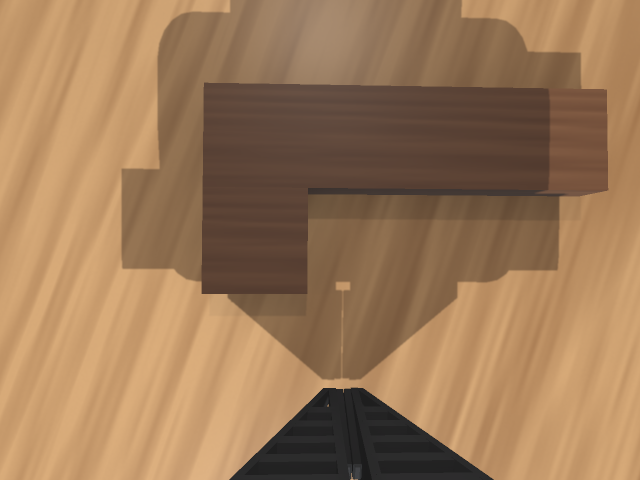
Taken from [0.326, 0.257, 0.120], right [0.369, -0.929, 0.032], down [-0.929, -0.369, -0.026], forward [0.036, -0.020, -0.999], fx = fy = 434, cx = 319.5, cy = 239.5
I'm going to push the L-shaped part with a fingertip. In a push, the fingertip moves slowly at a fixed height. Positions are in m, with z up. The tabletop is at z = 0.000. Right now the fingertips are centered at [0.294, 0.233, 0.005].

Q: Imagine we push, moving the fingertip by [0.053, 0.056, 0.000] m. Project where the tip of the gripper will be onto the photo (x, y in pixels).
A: [221, 132]

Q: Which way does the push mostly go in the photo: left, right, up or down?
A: up

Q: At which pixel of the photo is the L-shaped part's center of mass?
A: [373, 163]

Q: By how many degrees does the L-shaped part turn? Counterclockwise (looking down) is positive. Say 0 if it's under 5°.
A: -42

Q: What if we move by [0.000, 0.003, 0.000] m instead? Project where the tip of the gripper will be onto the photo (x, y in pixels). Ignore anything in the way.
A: [331, 389]
